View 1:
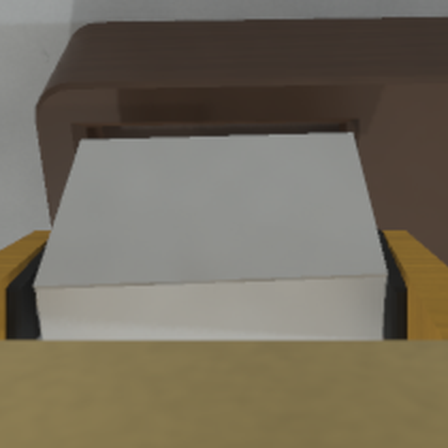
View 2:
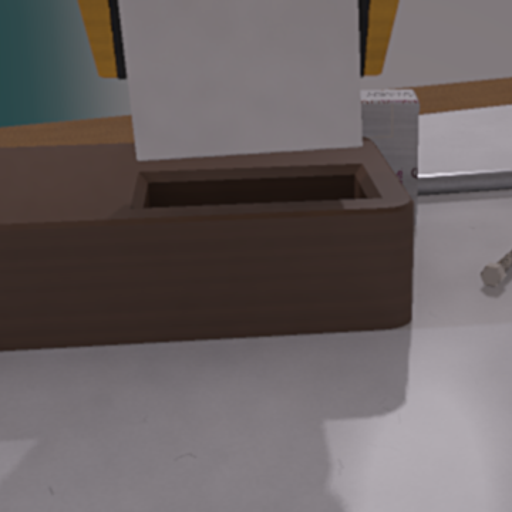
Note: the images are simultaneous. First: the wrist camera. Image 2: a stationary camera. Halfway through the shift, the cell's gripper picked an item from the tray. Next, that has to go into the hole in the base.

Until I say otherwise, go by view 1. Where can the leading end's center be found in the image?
(220, 192)

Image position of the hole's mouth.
(218, 190)

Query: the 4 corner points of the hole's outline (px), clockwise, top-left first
(83, 132), (348, 128), (344, 244), (97, 249)

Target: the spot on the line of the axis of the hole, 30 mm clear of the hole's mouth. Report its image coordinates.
(208, 317)

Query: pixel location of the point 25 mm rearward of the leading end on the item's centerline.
(216, 308)

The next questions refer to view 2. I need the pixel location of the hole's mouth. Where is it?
(254, 184)

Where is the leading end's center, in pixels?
(249, 141)

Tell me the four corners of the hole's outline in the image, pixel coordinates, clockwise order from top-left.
(147, 173), (354, 165), (371, 196), (140, 205)

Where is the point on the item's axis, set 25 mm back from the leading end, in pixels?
(239, 12)

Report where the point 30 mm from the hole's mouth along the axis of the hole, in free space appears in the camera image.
(248, 38)

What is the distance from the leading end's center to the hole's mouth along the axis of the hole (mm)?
10.8 mm

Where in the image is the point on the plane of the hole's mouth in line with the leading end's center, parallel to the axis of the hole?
(251, 194)

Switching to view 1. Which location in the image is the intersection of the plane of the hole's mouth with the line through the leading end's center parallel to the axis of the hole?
(222, 155)

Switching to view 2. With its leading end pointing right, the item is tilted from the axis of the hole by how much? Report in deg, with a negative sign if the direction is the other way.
2

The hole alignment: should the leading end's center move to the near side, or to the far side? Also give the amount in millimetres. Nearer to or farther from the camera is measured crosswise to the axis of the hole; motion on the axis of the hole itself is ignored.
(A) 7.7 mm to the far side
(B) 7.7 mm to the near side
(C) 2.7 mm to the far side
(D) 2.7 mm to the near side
A

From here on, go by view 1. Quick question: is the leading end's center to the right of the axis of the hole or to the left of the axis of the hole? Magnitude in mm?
Right, 0.2 mm
